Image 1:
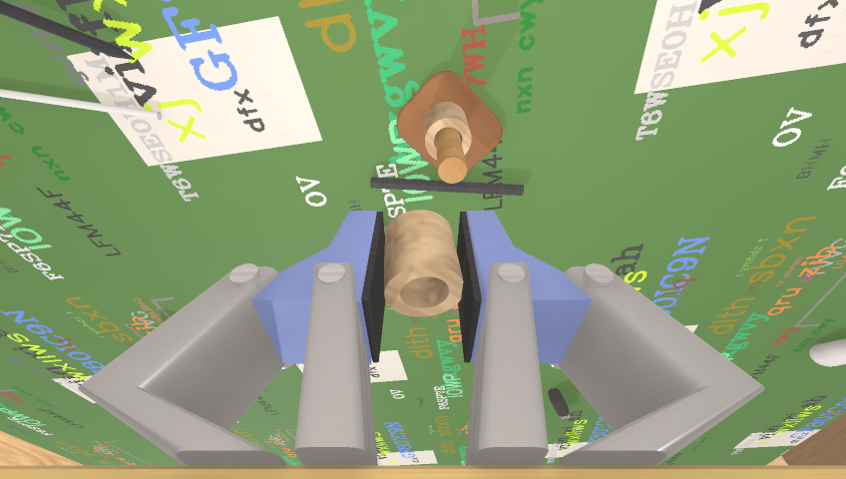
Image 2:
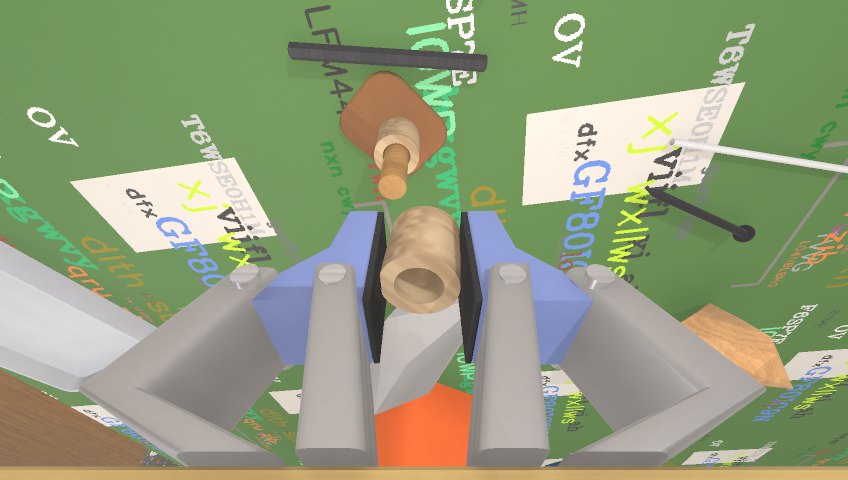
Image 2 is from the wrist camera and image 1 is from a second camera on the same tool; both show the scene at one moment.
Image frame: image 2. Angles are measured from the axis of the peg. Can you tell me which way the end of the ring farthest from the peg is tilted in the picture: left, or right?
Left
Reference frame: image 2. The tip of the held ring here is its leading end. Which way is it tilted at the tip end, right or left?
right
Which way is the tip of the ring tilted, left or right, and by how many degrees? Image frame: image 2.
Right, 5 degrees
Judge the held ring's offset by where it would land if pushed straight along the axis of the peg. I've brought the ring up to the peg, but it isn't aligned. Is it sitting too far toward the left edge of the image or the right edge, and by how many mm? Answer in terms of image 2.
The right edge, 10.7 mm
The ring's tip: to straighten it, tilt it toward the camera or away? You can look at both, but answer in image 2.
Toward, by 2°.
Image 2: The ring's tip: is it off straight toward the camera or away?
Away, by 2°.
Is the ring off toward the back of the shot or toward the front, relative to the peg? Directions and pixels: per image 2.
Toward the front
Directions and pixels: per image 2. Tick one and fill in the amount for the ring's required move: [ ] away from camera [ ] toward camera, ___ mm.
Away from camera, 4.3 mm
